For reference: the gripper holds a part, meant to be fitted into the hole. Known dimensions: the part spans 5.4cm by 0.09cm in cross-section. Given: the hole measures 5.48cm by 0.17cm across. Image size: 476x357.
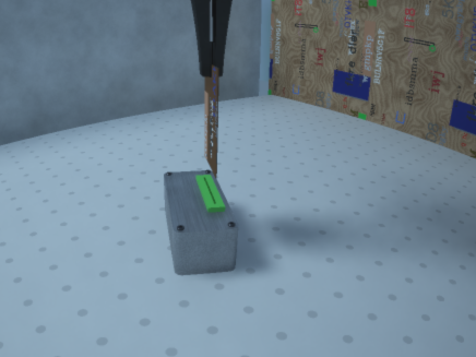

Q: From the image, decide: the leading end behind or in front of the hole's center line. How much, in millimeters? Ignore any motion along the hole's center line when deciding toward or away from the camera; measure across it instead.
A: Unclear from this view: probably between 5 mm in front and 5 mm behind. I'd look again from closer, or from another side.
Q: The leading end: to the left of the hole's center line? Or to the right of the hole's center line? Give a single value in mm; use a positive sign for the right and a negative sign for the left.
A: 0
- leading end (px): (210, 166)
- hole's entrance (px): (209, 189)
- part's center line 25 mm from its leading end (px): (210, 138)
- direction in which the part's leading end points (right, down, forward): [0.02, 0.87, 0.49]
